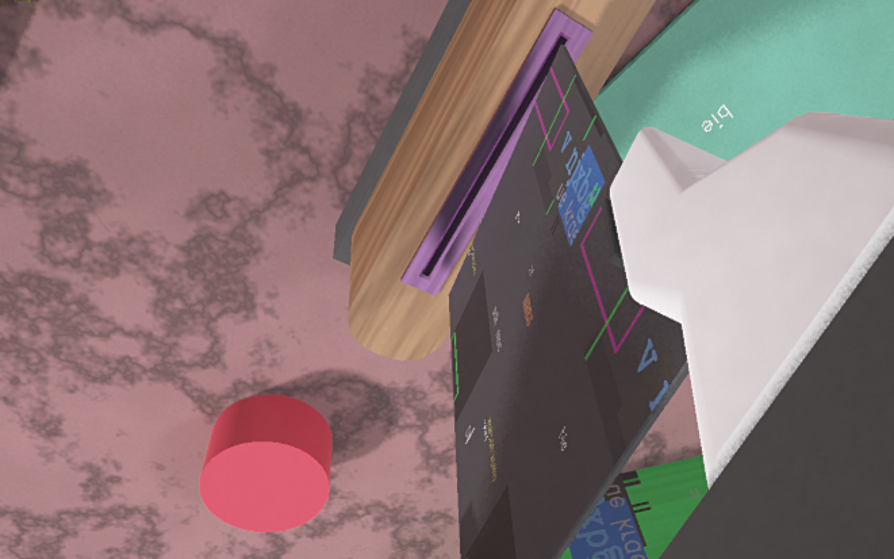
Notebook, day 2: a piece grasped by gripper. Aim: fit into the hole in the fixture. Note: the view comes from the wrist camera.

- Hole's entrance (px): (490, 166)
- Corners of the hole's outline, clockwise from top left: (559, 39), (566, 44), (430, 275), (424, 272)
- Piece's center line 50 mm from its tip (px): (529, 336)
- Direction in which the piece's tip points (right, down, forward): [-0.10, -0.60, 0.80]
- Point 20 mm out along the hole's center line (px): (504, 209)
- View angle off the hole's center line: 22°
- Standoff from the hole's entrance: 6.7 mm
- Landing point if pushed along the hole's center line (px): (496, 168)

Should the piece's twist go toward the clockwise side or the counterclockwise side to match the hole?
clockwise

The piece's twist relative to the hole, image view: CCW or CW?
CCW

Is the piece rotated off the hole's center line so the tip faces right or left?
Right

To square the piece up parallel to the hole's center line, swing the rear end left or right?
Right

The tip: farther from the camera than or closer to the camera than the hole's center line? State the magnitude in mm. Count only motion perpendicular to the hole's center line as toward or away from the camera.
Farther, 0.9 mm

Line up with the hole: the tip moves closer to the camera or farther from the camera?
Closer

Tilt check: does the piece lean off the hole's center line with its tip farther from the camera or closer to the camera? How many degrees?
Closer, 1°
